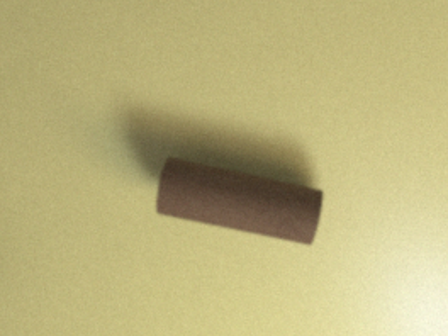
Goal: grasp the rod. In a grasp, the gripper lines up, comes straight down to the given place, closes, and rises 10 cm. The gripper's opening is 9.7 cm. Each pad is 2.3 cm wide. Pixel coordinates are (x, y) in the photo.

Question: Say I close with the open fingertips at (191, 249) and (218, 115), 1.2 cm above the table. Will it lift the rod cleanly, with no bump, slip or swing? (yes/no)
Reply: yes
